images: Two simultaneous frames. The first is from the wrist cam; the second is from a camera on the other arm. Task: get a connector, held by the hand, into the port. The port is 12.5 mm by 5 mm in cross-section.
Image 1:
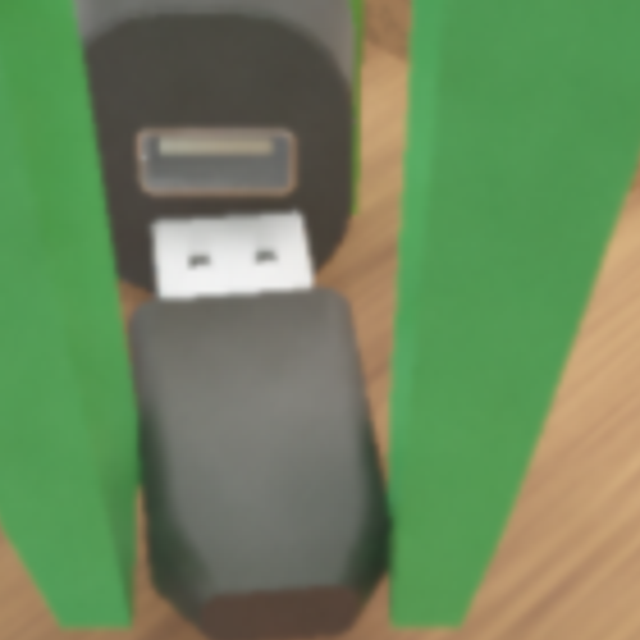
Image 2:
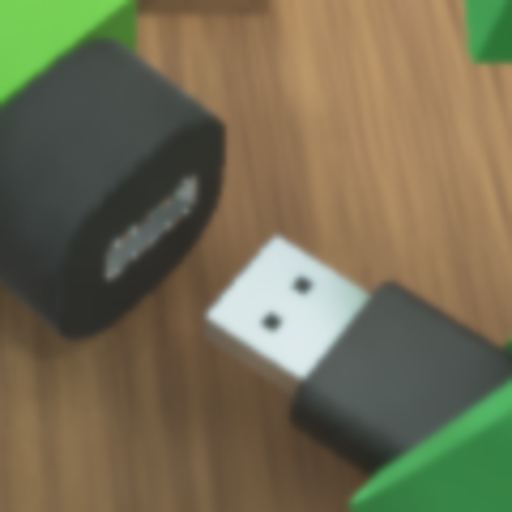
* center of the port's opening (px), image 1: (216, 162)
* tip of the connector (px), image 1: (227, 240)
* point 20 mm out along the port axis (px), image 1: (208, 309)
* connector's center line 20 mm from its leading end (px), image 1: (249, 399)
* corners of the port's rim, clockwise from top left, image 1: (140, 134), (289, 134), (290, 188), (145, 188)
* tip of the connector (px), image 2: (238, 285)
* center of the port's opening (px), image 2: (151, 228)
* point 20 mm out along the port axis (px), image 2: (296, 347)
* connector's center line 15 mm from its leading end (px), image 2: (363, 365)
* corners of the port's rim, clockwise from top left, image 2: (108, 252), (193, 178), (191, 205), (108, 278)
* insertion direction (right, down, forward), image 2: [-0.71, -0.61, 0.34]
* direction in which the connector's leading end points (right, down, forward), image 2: [-0.79, -0.54, 0.31]
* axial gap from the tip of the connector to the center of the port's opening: 11.1 mm
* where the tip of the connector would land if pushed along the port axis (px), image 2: (159, 220)
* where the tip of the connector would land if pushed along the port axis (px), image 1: (231, 161)

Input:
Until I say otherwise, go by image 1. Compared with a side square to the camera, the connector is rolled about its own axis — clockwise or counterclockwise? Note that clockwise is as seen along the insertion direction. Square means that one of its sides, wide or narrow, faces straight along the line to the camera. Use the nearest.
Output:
clockwise

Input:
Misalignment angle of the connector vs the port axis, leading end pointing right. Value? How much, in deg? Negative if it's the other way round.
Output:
-6

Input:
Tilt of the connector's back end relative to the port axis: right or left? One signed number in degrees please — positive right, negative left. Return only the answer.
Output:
6
